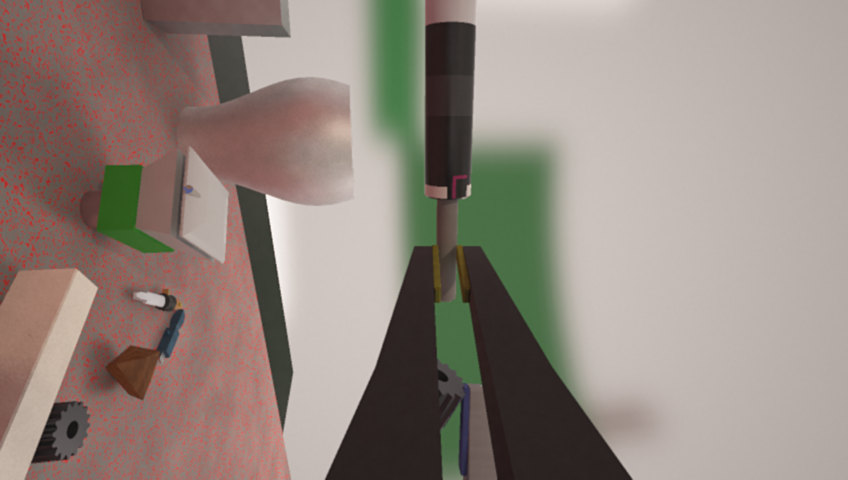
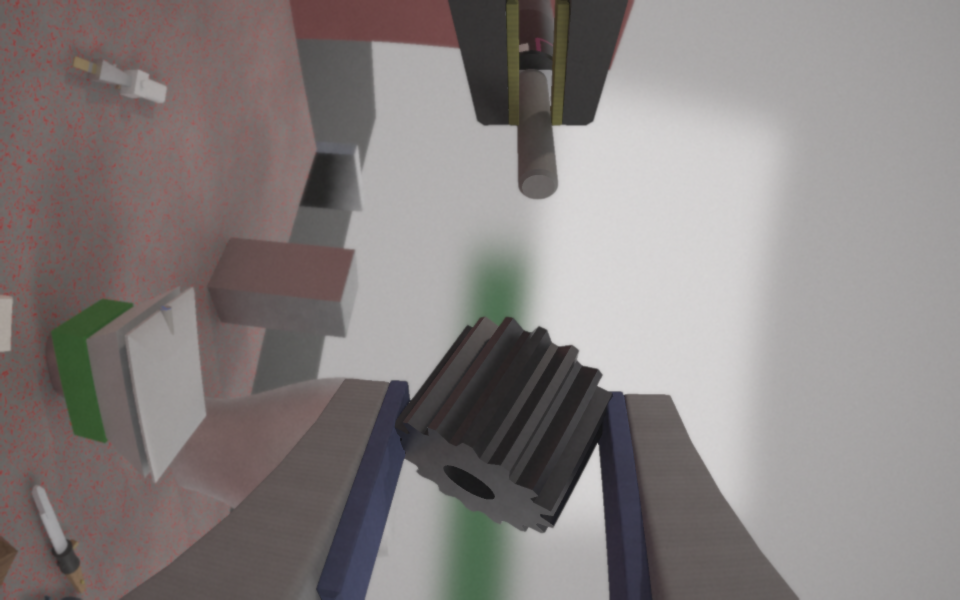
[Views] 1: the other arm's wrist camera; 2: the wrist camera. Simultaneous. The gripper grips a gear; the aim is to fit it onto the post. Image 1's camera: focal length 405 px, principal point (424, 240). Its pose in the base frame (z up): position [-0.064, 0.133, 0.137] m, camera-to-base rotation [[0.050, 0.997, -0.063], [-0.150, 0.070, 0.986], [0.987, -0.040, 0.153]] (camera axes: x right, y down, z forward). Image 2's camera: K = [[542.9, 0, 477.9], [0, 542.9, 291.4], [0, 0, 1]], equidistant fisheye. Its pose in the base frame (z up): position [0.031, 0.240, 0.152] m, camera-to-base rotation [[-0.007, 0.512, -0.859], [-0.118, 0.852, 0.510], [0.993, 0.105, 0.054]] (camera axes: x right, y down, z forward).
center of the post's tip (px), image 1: (445, 298)
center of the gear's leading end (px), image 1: (440, 375)
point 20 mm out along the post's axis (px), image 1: (444, 350)
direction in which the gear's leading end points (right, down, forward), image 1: [0.47, -0.86, -0.21]
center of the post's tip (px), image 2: (538, 187)
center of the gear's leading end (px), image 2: (534, 377)
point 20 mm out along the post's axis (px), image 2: (543, 282)
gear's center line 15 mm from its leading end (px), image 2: (475, 472)
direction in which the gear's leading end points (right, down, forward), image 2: [0.50, -0.66, 0.55]
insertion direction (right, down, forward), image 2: [0.04, -0.78, 0.62]
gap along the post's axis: 33.0 mm
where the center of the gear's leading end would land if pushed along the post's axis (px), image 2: (529, 203)
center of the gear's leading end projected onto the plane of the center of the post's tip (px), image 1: (441, 294)
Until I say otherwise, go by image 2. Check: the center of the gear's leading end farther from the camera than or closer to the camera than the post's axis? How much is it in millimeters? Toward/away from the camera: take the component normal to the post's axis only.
farther, 3.6 mm
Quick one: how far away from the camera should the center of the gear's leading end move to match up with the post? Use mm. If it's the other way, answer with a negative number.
-3.6
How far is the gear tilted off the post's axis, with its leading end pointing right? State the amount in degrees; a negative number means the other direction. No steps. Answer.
28
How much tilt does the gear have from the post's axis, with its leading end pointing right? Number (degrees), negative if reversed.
28
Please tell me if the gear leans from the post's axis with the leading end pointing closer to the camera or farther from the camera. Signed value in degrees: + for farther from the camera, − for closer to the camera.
5
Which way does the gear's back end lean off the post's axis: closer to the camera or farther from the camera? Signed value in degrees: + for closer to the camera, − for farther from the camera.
5
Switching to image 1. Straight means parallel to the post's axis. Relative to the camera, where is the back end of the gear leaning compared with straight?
Toward the camera
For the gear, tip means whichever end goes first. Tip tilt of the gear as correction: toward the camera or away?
As correction, the tip should be tilted 5° toward the camera.
